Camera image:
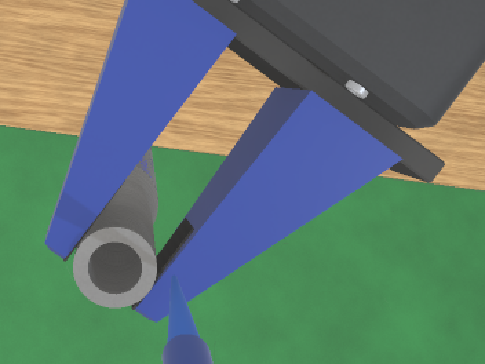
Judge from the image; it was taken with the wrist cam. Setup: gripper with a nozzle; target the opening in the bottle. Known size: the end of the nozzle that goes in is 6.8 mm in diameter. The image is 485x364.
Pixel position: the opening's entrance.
[114, 268]

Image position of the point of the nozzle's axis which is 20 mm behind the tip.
[178, 309]

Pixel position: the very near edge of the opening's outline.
[113, 242]

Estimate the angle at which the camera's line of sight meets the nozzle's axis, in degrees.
18

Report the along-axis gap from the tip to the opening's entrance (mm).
3.2

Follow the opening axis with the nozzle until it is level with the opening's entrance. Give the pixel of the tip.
[173, 273]

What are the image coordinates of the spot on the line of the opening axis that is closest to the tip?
[114, 272]

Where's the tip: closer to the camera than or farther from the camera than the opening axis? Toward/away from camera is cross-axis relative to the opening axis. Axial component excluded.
farther

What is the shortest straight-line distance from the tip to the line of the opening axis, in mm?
13.5
